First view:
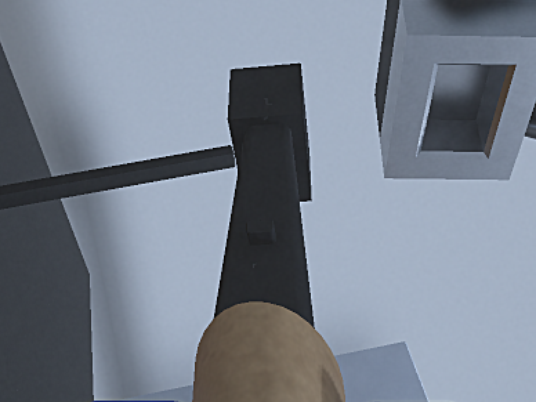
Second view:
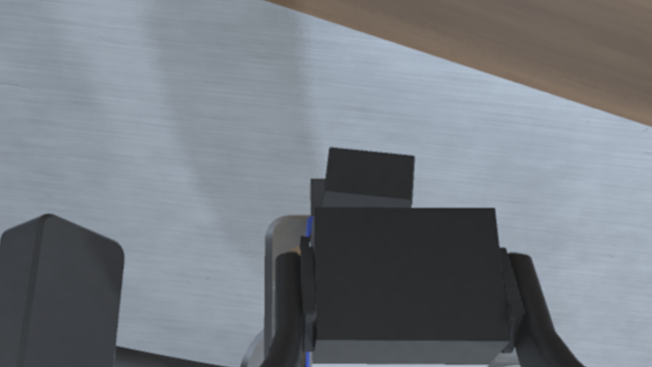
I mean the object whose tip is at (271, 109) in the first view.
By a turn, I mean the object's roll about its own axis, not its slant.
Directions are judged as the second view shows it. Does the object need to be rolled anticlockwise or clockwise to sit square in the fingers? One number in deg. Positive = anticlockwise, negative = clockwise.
+7

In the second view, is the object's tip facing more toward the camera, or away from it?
toward

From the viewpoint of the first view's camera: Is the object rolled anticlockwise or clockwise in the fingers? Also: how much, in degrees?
7 deg anticlockwise
